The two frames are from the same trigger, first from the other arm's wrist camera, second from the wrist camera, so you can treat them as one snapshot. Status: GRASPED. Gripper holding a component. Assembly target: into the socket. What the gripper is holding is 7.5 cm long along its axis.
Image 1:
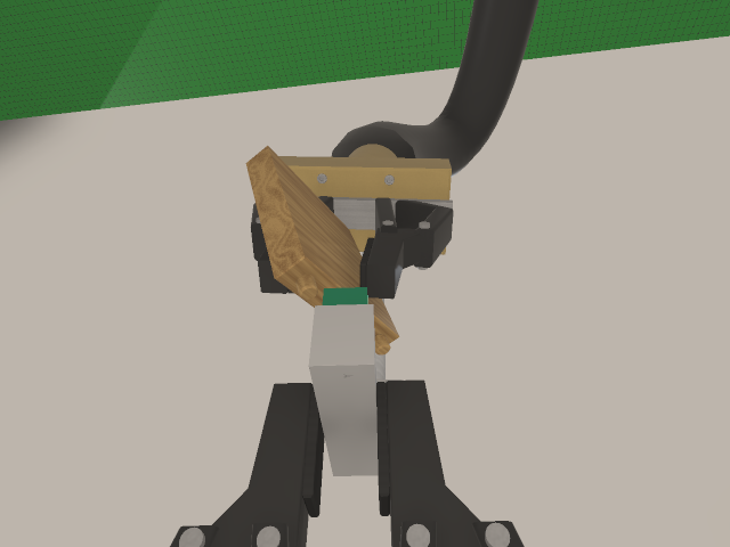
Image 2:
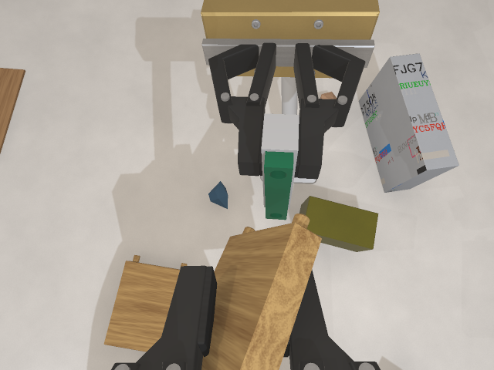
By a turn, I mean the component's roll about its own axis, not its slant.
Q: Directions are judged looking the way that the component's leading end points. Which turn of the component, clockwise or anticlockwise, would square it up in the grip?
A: anticlockwise

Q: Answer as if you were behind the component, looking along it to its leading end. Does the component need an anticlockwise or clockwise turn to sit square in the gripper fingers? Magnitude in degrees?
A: 31° anticlockwise

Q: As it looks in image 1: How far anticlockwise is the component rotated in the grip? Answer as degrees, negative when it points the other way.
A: 31

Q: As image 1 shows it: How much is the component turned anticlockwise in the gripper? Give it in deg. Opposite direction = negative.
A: 31
